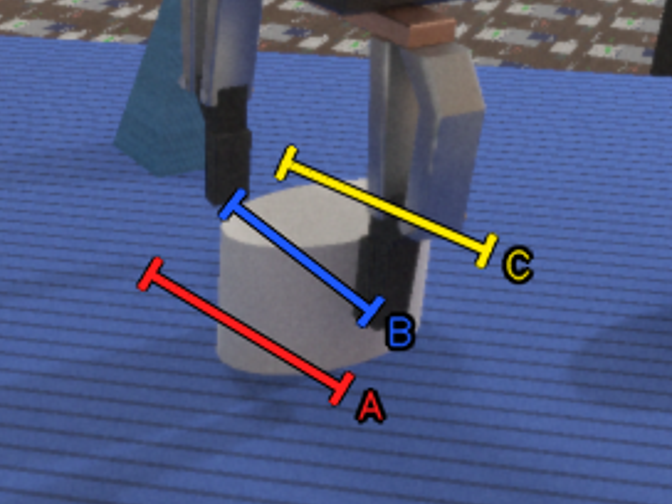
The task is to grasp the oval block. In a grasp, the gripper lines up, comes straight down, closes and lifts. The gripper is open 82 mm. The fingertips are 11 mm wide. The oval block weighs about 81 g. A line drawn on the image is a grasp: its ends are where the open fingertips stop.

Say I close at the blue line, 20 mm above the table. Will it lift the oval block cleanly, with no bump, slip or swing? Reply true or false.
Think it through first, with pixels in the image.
Open fingertips: (232, 204) and (370, 311)
Way in: clear.
The fingers overlap it by 22 mm from their tips.
Width at the pads: 38 mm
Once gripped, the pads press on it head-on.
Weight: about 81 g
Center of mass: (325, 274), 1 mm horizontally from the middle of where it's gripped
The pads can hold that.
Answer: true
